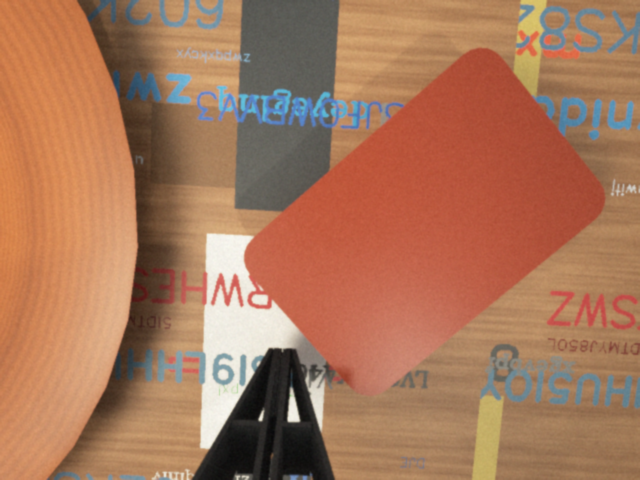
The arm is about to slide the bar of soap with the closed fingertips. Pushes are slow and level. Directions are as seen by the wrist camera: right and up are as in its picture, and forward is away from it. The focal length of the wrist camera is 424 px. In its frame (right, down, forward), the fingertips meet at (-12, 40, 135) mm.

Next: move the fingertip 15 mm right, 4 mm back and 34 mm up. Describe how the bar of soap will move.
It slides, and turns clockwise by about 10° (seen from above).

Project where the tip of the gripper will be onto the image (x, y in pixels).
(330, 260)

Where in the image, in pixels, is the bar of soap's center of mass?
(412, 225)

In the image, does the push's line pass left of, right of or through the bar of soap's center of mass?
Left of it
